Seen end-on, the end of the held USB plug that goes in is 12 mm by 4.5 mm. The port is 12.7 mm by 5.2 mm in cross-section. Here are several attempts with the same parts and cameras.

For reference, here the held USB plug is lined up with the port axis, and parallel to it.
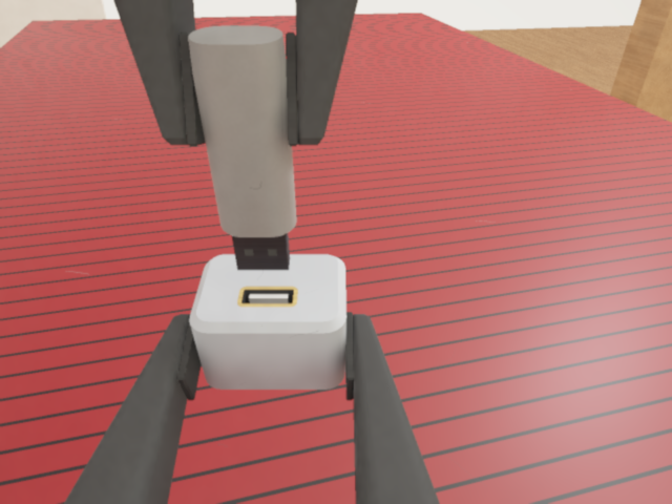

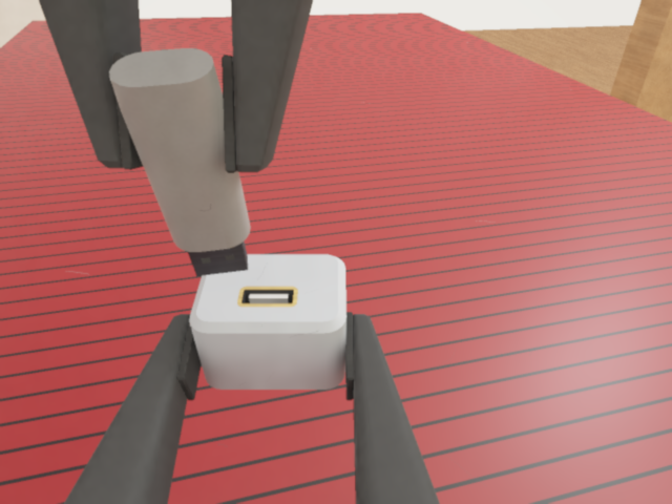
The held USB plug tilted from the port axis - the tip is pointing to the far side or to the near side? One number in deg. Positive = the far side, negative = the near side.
11

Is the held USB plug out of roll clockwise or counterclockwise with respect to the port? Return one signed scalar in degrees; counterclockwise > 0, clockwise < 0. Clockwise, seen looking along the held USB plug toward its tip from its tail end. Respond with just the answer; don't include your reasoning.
8

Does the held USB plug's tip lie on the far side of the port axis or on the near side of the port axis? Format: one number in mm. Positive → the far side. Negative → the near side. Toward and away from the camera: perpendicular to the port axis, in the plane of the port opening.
2.4

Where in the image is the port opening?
(268, 296)

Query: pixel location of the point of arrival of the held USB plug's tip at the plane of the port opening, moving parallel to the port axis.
(228, 296)

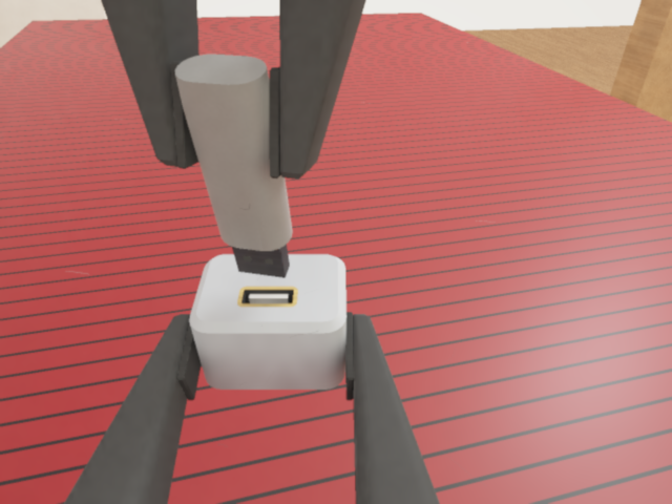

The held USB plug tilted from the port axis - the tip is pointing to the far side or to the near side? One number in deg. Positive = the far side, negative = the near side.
6

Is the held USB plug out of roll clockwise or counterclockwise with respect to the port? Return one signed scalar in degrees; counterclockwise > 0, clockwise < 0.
-12

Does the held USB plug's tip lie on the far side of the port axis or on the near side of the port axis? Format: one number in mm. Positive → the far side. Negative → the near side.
3.2

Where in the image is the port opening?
(268, 296)

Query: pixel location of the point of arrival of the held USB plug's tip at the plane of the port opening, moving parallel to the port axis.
(266, 287)

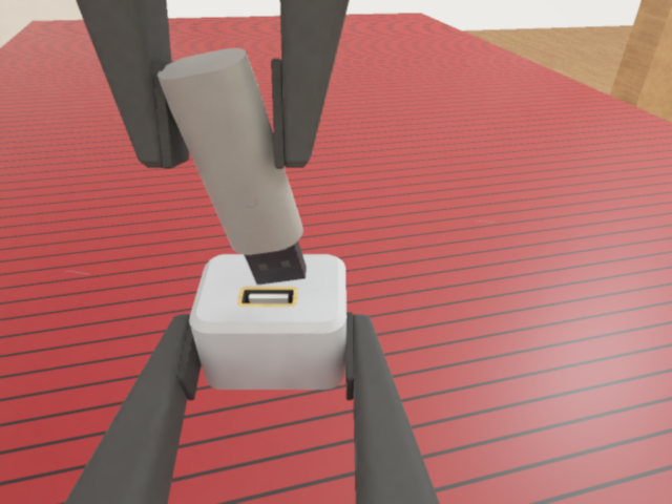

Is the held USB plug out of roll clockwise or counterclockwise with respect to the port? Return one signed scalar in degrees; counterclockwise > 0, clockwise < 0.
-1

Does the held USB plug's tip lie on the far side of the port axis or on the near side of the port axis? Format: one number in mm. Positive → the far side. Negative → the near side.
-1.2

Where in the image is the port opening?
(268, 296)

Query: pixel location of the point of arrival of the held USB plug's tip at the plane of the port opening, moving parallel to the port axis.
(284, 298)

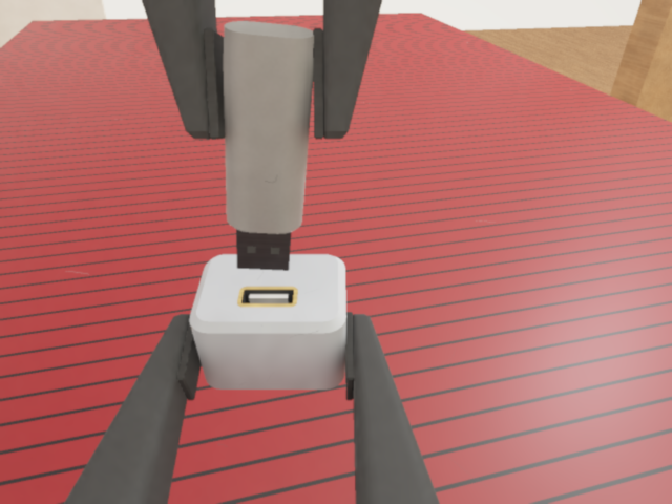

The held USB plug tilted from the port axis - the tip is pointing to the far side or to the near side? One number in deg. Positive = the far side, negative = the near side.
-4

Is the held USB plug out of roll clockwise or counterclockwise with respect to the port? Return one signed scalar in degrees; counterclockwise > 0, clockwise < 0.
3

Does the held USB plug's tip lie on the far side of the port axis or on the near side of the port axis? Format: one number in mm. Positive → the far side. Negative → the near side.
0.1

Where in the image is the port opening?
(268, 296)

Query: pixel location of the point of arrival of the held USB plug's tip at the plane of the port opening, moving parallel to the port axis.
(267, 296)

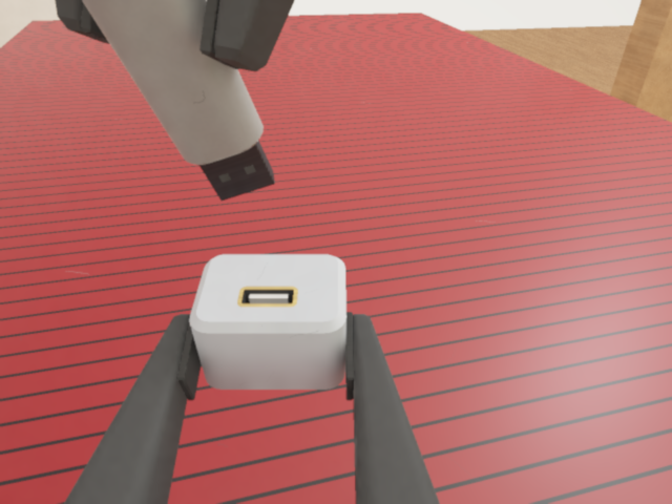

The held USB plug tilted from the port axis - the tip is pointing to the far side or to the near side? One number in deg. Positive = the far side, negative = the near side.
8

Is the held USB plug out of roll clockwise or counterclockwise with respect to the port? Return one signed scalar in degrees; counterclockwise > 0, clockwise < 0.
9

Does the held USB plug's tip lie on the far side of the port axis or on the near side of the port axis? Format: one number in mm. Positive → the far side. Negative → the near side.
1.6

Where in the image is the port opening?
(268, 296)

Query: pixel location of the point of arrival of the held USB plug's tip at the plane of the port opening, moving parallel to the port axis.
(261, 292)

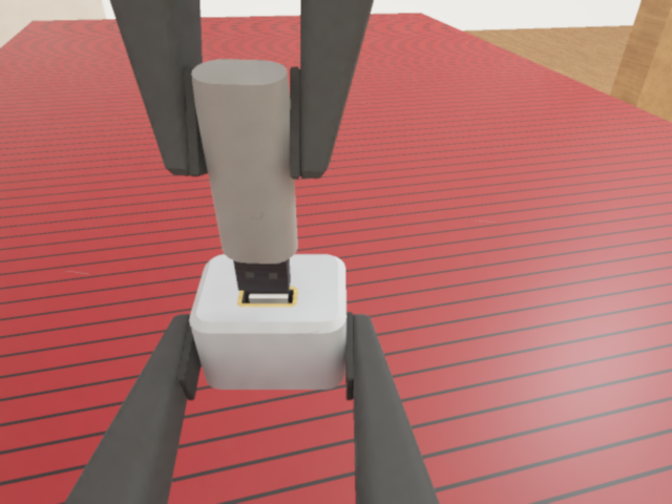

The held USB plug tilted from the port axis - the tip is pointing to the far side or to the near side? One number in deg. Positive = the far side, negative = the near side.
3

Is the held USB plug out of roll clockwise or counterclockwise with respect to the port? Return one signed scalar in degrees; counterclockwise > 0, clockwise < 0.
-2

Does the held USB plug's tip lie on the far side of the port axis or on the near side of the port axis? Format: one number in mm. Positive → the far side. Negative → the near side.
-2.5

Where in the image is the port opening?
(268, 296)

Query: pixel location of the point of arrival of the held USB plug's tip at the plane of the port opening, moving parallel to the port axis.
(267, 304)

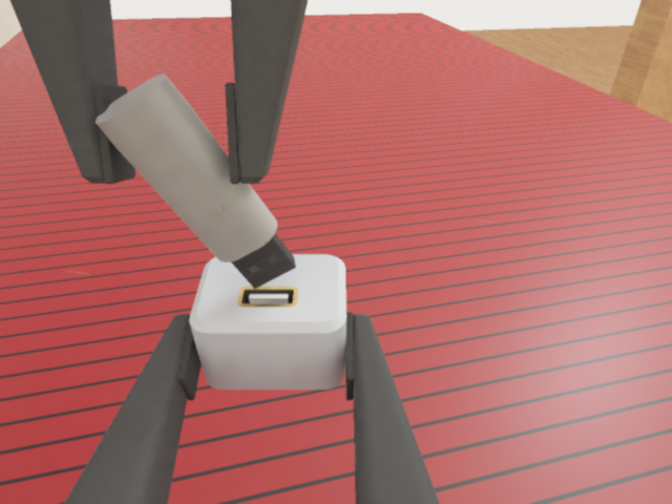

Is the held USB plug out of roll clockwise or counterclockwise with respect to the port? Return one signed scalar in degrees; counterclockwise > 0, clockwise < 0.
11

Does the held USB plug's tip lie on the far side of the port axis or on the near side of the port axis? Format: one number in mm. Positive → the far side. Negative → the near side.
3.7

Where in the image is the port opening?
(268, 296)

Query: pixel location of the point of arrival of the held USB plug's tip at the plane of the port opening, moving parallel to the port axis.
(276, 285)
